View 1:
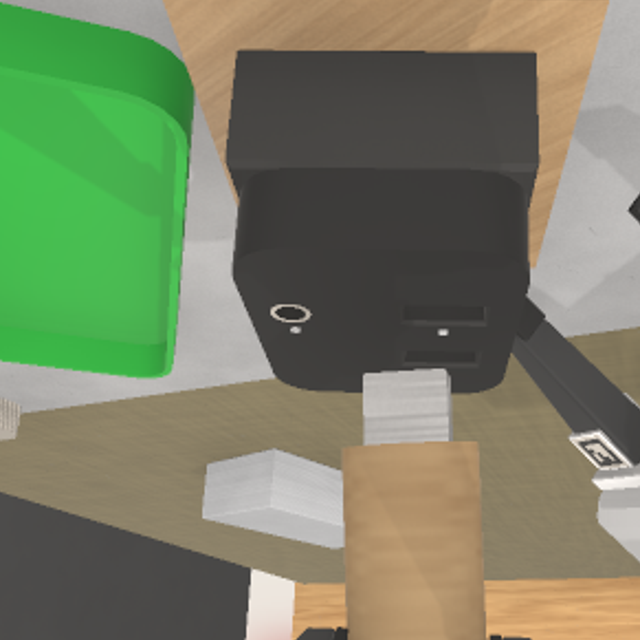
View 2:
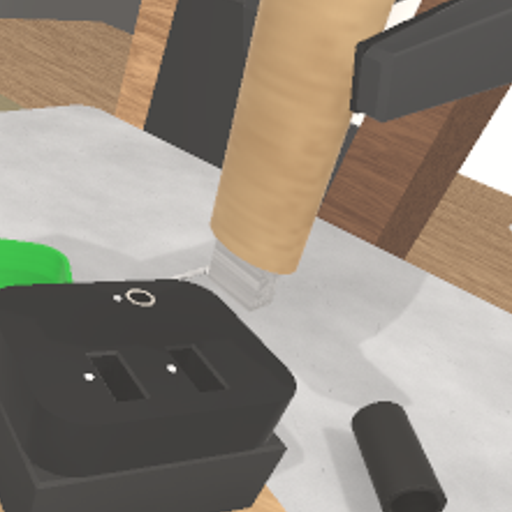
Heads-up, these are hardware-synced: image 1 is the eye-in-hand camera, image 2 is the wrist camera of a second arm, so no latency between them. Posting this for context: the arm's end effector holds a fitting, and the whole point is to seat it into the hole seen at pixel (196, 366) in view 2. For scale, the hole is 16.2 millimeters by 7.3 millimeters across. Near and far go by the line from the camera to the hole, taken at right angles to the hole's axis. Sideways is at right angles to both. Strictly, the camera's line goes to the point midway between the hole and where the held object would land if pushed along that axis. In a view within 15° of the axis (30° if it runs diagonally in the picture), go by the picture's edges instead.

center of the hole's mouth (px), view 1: [444, 316]
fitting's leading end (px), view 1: [406, 373]
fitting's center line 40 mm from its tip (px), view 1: [414, 598]
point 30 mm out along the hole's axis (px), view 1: [442, 462]
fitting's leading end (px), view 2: [238, 291]
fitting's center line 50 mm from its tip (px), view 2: [305, 59]
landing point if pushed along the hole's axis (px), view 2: [213, 347]
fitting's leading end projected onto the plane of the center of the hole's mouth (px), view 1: [409, 293]
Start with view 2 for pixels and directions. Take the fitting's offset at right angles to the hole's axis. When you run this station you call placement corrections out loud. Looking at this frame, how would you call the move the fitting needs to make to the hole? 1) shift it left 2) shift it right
1
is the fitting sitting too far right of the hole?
yes
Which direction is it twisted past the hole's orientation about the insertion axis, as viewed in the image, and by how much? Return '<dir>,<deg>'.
counterclockwise,9
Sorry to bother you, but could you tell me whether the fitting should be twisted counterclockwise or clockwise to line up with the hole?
Clockwise
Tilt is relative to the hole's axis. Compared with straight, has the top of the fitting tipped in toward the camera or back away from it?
It has tipped 11 degrees in toward the camera.
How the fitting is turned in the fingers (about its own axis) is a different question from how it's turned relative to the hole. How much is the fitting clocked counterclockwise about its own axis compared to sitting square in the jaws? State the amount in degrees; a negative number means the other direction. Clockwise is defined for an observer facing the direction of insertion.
+9
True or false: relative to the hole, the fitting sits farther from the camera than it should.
True
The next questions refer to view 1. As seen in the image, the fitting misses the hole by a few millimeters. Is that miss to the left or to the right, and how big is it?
To the left, 6.9 mm
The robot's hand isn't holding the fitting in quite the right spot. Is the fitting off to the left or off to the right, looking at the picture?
It's off to the left.
